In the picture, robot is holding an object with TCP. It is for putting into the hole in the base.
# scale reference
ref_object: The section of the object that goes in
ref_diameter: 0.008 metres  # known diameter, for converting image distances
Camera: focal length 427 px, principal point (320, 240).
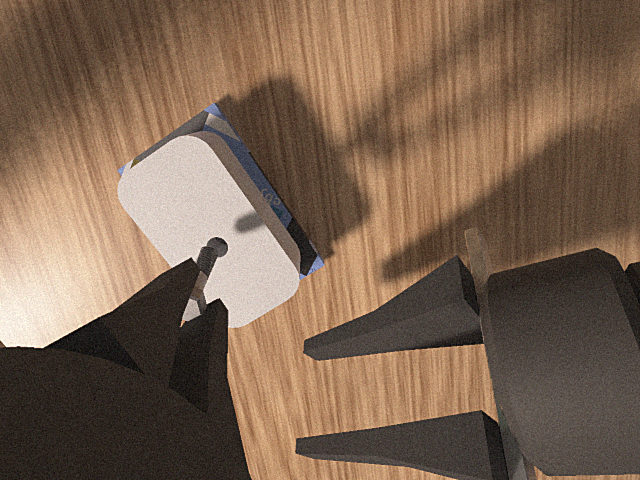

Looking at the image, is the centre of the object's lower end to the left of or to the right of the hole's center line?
left
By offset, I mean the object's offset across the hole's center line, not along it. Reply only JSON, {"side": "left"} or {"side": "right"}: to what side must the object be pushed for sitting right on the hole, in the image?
{"side": "right"}
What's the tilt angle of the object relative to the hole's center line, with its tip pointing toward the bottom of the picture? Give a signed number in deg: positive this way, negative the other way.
-17
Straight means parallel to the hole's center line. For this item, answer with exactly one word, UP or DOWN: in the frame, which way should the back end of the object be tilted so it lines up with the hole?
UP
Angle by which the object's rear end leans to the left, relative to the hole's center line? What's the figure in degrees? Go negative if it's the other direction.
5
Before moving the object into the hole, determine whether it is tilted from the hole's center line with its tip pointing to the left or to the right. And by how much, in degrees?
right, 5 deg
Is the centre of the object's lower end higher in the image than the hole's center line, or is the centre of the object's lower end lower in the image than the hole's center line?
higher
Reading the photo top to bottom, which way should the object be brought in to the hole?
Toward the bottom
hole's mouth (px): (217, 247)
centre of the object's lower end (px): (208, 253)
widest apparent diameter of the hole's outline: 22 px
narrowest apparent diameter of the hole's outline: 20 px
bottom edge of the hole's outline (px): (218, 257)
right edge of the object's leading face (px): (217, 253)
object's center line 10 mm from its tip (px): (201, 268)
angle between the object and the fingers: 18 deg
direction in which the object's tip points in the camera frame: [0.06, -0.56, 0.82]
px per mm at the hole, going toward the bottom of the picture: 2.2
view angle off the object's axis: 40 deg
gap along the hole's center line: 13.4 mm
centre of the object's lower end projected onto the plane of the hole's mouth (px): (215, 243)
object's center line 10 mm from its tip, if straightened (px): (202, 262)
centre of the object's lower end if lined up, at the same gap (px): (210, 257)
